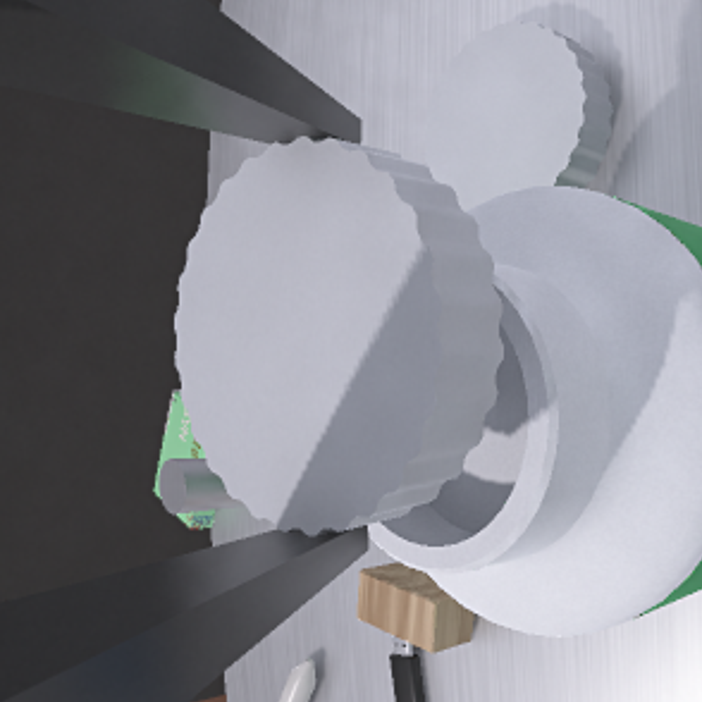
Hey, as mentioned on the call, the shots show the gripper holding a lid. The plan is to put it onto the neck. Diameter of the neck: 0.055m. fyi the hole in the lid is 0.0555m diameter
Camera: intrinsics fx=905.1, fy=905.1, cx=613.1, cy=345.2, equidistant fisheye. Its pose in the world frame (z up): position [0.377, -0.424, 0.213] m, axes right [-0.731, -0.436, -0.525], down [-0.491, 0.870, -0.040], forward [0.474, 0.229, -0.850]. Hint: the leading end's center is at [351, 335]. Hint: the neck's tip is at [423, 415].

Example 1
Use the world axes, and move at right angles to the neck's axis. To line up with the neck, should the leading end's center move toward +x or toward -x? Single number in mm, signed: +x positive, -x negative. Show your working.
Move toward the bottom of the picture ≈ 13.1 mm, along [-0.50, 0.87, 0.00]
Move further from the camera ≈ -4.7 mm, along [0.87, 0.50, 0.00]
x: 13.1 × -0.5 + -4.7 × 0.87 = -10.6 mm
Answer: -10.6
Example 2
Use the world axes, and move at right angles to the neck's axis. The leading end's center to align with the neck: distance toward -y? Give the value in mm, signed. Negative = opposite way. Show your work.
Move toward the bottom of the picture ≈ 13.1 mm, along [-0.50, 0.87, 0.00]
Move further from the camera ≈ -4.7 mm, along [0.87, 0.50, 0.00]
y: 13.1 × 0.87 + -4.7 × 0.5 = 9.0 mm
Answer: -9.0
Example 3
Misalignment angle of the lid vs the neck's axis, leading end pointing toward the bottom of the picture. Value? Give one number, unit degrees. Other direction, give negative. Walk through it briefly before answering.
Leading end at [351, 335]
10 mm back along its center line: [307, 335]
If it were straight, that would be at [304, 332]
The difference has a component of 3.6 px toward the bottom of the picture
At about 6.44 px/mm, that's 3.6 / 6.44 = 0.6 mm
Its tail end leans asin(0.6 / 10) = 3° that way, so its leading end points toward the top of the picture
Answer: -3
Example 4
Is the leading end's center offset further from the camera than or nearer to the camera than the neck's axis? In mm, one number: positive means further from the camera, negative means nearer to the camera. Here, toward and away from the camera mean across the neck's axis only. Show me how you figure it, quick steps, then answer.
Leading end at [351, 335], neck at [423, 415]
Gap along the axis ≈ 12.6 mm
Pushed straight on, it lands at [405, 338]
Its miss has a component of 19.5 px further from the camera
Scale that way ≈ 4.13 px/mm
Offset = 19.5 / 4.13 = 4.7 mm
Answer: 4.7
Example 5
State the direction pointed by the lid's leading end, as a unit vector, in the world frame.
[0.09, -0.01, -1.00]
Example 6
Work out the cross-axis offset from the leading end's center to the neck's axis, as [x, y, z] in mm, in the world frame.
[-10.6, 9.0, 0.0]
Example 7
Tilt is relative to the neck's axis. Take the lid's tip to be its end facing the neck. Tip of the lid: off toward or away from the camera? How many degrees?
Away, 4°
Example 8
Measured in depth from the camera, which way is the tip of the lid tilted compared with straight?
Away from the camera
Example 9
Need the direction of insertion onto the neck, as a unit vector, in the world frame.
[0.00, 0.00, -1.00]
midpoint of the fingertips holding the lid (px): [341, 335]
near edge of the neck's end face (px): [548, 421]
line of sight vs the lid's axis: 44 deg
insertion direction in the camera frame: [0.53, 0.04, 0.85]
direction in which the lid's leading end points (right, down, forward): [0.46, -0.02, 0.89]
